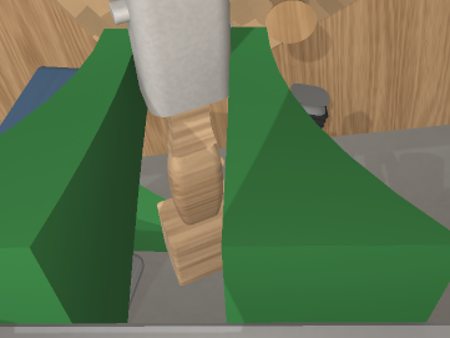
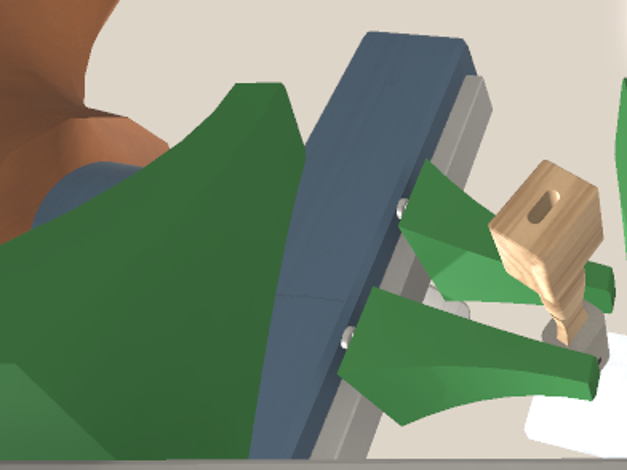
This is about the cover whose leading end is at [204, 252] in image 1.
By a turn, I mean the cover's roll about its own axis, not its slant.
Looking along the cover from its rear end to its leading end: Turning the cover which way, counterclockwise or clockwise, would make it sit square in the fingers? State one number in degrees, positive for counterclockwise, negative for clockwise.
-23
